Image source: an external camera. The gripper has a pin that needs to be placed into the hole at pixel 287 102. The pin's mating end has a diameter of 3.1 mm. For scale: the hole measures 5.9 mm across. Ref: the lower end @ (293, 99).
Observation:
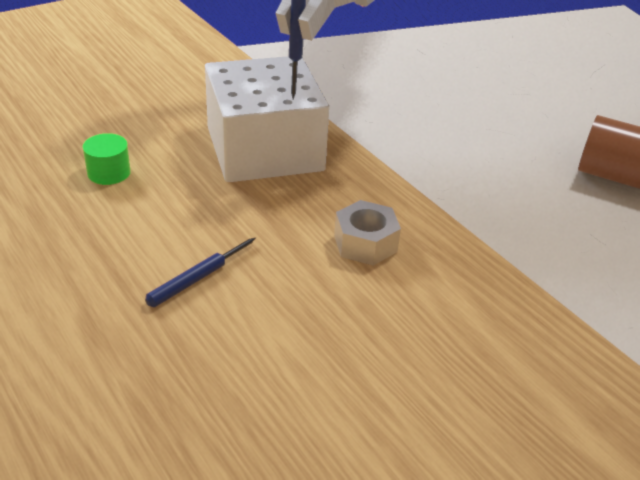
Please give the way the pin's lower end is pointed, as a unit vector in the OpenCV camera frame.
[-0.07, 0.80, 0.59]

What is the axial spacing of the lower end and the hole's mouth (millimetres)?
6.5 mm

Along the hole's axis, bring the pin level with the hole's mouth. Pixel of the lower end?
(292, 109)

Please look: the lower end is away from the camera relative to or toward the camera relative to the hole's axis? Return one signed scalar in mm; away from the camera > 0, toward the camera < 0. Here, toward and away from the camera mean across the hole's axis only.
-8.5

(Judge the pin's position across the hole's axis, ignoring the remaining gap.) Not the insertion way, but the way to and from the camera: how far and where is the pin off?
8.5 mm too close to the camera

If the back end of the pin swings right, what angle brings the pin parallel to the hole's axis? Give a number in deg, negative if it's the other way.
-1

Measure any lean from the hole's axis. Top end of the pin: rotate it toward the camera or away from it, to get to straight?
Toward

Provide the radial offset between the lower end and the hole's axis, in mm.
9.0 mm
